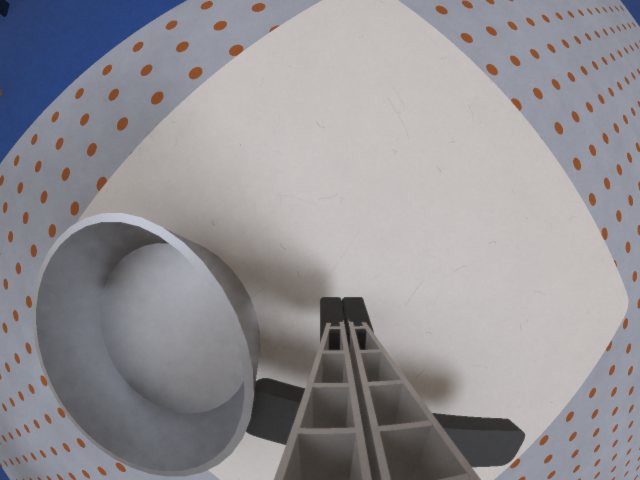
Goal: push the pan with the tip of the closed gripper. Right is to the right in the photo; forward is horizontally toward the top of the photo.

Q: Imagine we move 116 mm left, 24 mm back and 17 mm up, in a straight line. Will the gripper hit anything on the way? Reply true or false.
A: true

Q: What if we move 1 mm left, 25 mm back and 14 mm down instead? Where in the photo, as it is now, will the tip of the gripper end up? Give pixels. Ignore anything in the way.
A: (335, 359)

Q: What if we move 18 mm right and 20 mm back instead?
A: (379, 357)
